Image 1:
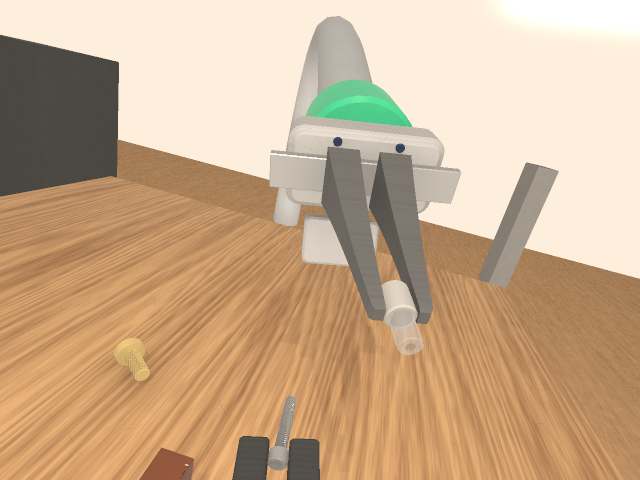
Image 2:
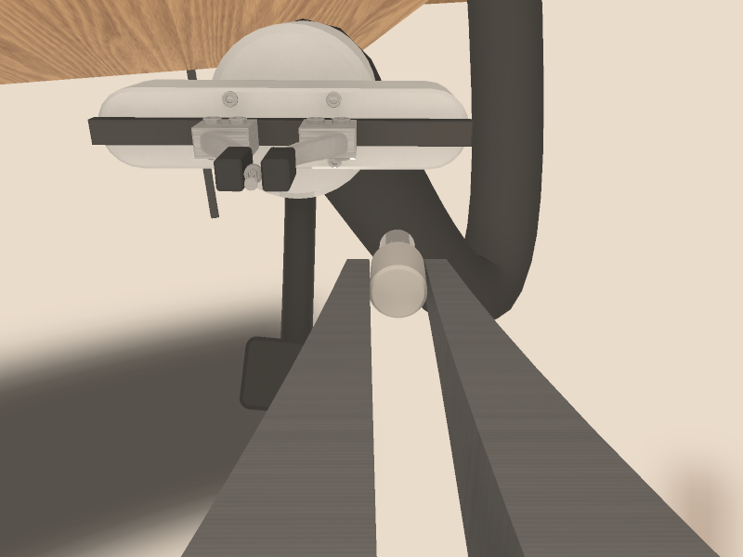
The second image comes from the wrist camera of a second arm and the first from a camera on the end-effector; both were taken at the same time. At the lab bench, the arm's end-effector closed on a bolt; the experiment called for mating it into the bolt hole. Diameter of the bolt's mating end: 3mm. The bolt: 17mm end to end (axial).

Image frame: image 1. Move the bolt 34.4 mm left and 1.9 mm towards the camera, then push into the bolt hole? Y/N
No. That move goes the wrong way. Swing the bolt's rear end 8.2 deg right and 7.7 deg away from the camera, pivoting on its tip. Shift the bolt 34.4 mm right and 1.9 mm towards the camera. Then guide it straight in.
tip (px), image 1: (291, 399)
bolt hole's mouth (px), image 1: (410, 347)
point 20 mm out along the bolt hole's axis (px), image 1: (432, 414)
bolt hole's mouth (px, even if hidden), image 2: (397, 245)
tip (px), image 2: (250, 184)
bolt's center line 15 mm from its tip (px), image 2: (253, 174)
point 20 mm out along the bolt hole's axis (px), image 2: (396, 216)
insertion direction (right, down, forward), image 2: [-0.03, 0.40, -0.91]
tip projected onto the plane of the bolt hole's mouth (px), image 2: (240, 197)
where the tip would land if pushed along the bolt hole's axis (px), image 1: (292, 367)
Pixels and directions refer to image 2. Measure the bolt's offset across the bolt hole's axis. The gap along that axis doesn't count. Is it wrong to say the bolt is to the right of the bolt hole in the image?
Yes
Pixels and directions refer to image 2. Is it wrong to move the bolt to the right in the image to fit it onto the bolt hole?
No
